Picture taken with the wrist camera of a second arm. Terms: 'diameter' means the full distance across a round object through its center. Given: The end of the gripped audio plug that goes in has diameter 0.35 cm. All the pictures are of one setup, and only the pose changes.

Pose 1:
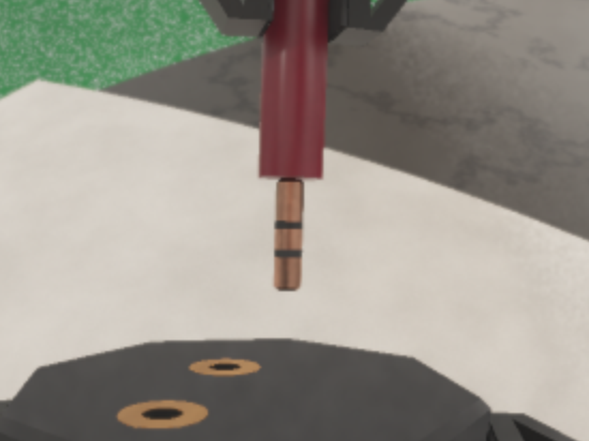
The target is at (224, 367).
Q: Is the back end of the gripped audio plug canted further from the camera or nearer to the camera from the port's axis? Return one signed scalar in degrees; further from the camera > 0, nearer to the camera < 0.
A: 0
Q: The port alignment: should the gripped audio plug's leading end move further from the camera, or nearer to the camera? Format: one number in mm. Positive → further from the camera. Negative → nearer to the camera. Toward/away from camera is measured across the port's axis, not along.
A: -6.4
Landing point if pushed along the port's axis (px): (285, 355)

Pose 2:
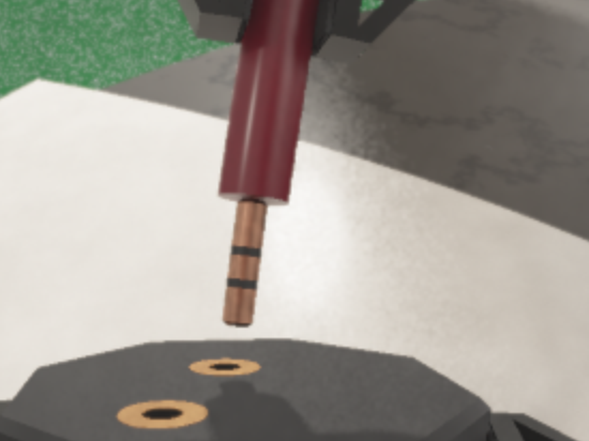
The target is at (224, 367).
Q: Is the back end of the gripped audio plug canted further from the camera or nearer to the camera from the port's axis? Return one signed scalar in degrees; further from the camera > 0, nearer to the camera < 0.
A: 6
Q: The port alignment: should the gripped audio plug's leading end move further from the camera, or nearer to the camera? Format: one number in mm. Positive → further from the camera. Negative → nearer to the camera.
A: 4.2
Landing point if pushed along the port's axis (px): (236, 375)

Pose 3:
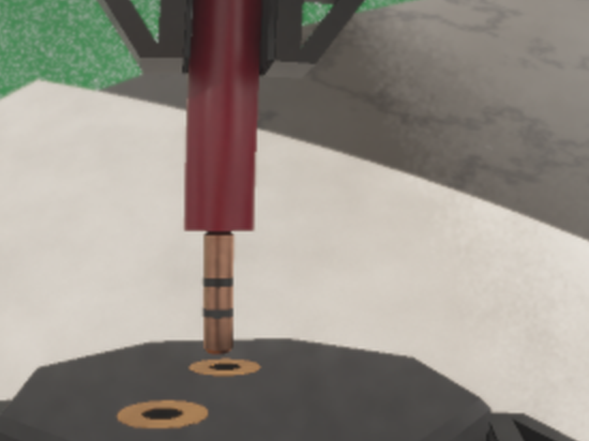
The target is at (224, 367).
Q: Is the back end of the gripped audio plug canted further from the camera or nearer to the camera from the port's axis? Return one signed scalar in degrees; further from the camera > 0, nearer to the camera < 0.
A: 0
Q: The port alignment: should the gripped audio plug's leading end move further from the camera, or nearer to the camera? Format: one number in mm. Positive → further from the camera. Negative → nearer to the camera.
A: 0.8
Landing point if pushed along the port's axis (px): (218, 368)

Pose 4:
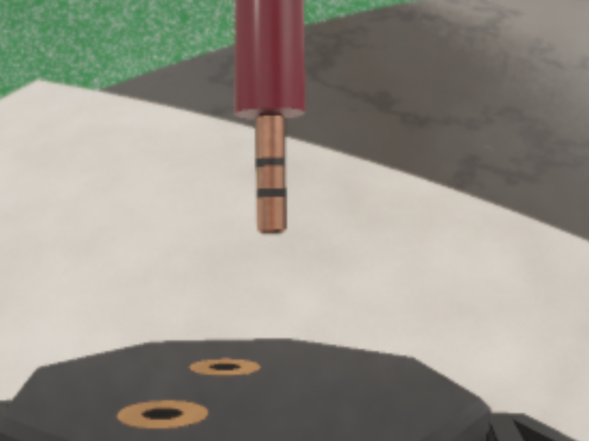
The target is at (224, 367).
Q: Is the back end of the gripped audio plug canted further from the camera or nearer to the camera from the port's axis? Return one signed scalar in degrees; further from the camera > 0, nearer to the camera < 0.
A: 1
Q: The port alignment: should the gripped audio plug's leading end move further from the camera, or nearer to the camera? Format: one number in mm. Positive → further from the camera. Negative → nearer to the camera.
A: -0.4
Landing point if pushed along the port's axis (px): (269, 366)

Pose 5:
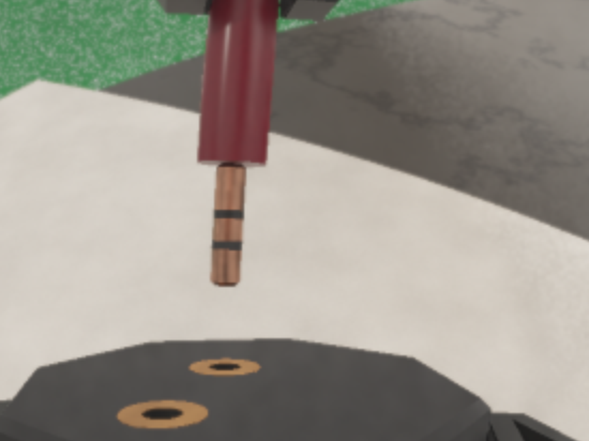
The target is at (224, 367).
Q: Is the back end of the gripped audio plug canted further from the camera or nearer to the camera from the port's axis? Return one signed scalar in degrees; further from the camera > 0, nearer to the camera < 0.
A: 1
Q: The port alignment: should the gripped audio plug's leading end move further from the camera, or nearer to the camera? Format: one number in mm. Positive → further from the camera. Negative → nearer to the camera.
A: 0.0
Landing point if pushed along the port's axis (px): (224, 367)

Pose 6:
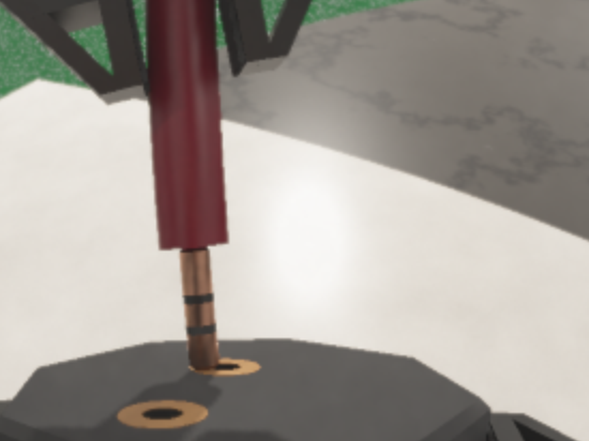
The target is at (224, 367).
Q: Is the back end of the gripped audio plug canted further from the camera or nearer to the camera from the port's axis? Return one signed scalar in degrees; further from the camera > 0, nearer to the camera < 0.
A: 0
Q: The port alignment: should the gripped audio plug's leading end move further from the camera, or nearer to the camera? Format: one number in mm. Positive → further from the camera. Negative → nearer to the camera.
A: 1.5
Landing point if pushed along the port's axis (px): (205, 370)

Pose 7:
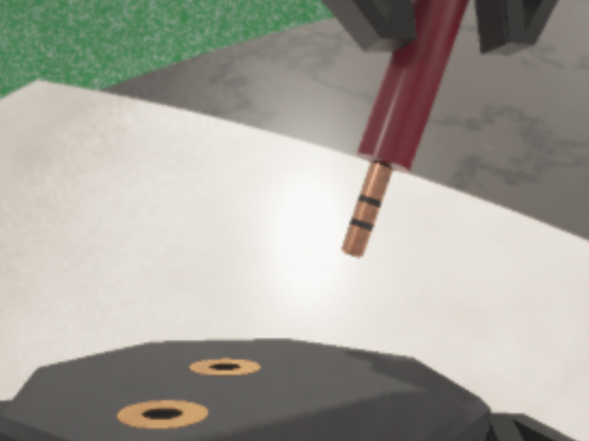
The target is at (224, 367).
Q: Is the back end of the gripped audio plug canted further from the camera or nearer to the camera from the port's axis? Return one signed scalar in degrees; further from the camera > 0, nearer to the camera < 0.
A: 2
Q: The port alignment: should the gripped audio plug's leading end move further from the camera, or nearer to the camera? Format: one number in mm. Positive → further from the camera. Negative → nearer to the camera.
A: -17.4
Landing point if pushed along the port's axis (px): (347, 341)

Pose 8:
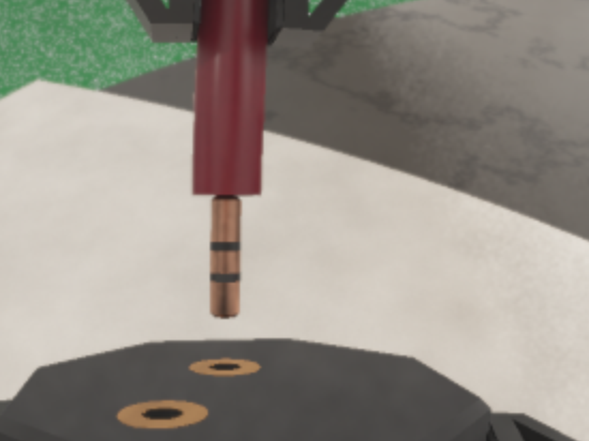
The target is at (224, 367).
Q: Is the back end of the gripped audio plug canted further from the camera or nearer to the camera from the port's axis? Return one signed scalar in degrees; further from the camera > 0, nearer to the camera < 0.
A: 0
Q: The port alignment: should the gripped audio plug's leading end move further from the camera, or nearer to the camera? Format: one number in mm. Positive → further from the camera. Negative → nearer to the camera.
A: 0.0
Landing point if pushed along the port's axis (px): (224, 367)
